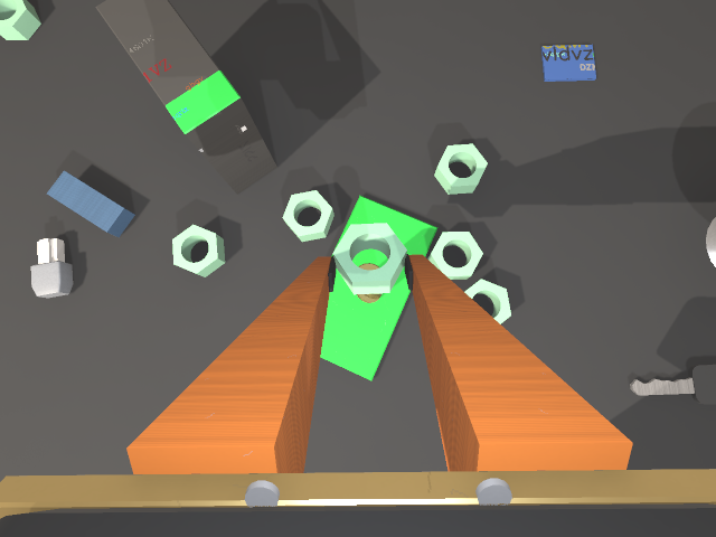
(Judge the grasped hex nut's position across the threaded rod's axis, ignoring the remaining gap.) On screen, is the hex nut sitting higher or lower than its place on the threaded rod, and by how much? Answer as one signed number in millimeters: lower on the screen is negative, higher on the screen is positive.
+1 mm

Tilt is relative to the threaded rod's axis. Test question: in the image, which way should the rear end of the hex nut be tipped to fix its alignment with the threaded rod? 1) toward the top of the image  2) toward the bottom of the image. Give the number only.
2

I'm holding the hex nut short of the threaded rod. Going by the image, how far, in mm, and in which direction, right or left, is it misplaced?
1 mm, right

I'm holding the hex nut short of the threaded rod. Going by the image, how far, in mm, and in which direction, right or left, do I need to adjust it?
1 mm, left
